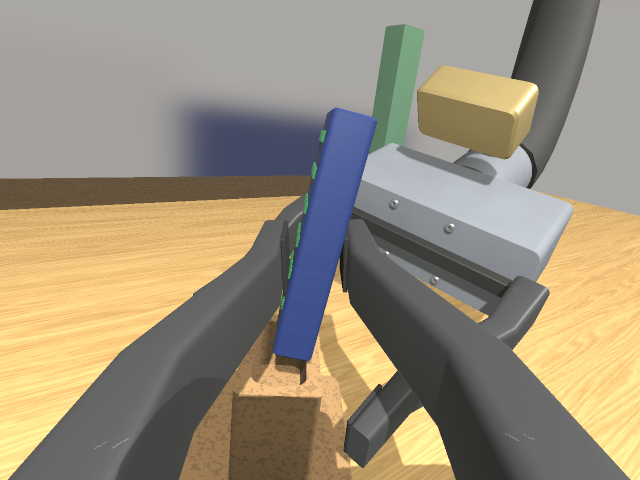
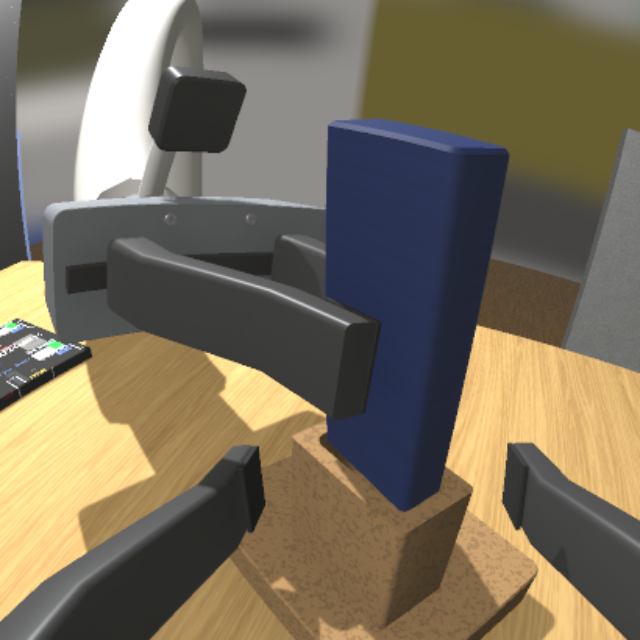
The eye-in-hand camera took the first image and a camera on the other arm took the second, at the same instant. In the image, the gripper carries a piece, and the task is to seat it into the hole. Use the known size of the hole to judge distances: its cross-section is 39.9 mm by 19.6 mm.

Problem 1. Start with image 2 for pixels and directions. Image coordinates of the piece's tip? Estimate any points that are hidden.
(381, 463)
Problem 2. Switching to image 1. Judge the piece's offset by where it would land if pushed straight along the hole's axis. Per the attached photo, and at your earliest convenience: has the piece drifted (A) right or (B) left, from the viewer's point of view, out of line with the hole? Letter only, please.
A
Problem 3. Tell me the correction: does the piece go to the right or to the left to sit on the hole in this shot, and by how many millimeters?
To the left, 4.1 millimeters
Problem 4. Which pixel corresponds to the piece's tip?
(293, 334)
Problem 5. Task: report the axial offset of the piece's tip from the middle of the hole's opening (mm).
4.1 mm
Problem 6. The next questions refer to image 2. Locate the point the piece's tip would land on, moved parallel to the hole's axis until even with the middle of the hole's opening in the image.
(379, 474)
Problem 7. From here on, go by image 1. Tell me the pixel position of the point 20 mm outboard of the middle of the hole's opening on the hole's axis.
(285, 304)
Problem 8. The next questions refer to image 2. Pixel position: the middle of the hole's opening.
(379, 461)
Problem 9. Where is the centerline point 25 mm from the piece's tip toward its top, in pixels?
(387, 393)
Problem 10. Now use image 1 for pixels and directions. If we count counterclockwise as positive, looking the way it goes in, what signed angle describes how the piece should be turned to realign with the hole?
1.7°
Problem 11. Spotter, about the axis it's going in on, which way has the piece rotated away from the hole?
Clockwise
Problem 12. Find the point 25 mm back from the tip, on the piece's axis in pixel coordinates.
(307, 277)
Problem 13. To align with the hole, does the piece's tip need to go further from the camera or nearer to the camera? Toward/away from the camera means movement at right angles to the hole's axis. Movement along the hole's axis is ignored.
Nearer
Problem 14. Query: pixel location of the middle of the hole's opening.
(281, 349)
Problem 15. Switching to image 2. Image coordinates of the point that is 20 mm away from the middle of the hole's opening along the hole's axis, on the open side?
(388, 403)
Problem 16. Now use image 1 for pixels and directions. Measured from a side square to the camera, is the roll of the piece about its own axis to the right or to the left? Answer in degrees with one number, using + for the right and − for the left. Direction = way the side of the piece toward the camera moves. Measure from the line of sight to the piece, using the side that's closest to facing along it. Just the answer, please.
5.5
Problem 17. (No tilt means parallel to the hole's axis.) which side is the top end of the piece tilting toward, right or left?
right
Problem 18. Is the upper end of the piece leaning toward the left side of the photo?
No
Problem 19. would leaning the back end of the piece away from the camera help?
no
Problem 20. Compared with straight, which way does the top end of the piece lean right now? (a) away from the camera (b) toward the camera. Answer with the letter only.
a
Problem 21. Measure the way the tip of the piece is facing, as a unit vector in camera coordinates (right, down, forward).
[-0.24, 0.93, 0.26]
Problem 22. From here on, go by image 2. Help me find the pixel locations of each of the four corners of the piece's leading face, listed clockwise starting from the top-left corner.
(328, 439), (362, 422), (438, 489), (403, 512)
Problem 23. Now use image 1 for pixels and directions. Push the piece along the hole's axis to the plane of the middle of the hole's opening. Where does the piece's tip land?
(292, 343)
